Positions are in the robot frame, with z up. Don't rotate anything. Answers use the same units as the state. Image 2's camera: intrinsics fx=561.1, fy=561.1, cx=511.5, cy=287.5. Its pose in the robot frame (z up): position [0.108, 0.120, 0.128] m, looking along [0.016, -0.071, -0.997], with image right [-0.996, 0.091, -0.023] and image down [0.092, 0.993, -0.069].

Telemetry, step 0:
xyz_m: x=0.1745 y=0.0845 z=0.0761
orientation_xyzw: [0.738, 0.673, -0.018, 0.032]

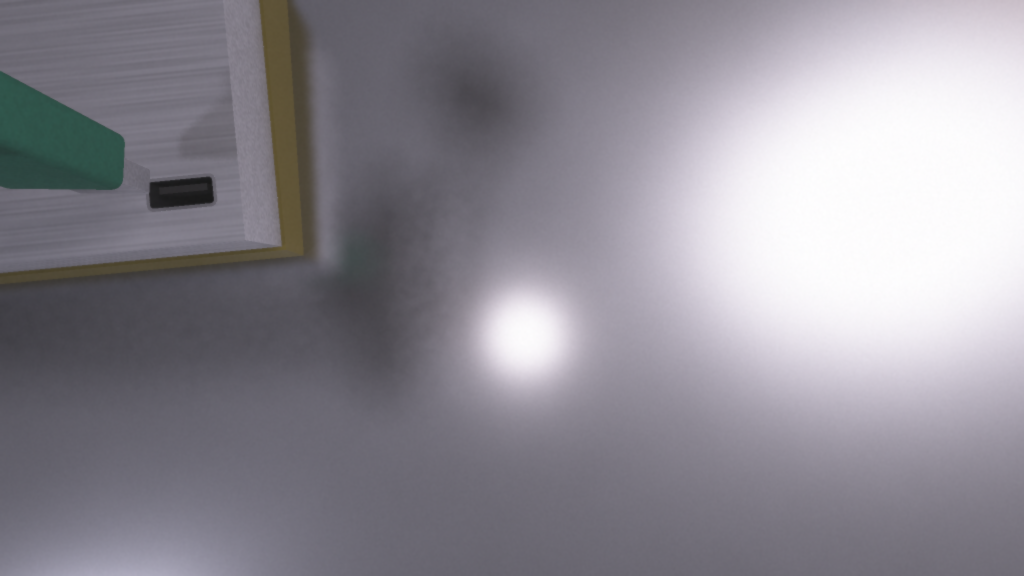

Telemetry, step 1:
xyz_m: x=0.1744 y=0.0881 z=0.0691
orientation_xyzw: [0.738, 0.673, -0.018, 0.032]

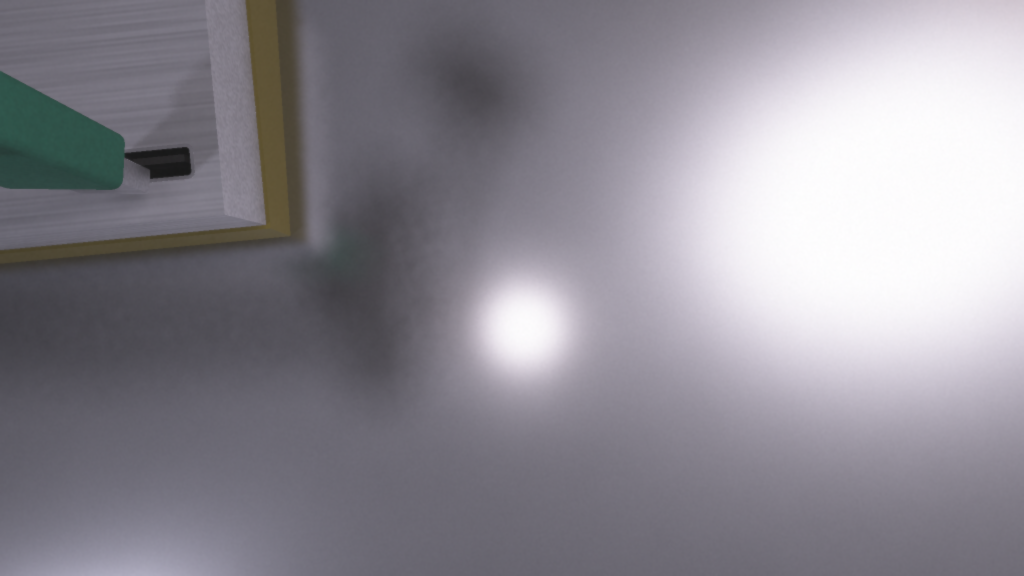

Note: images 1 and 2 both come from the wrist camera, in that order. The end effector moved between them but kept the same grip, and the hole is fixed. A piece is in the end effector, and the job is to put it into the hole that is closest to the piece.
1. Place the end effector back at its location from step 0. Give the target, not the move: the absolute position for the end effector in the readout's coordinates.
x=0.1745 y=0.0845 z=0.0761
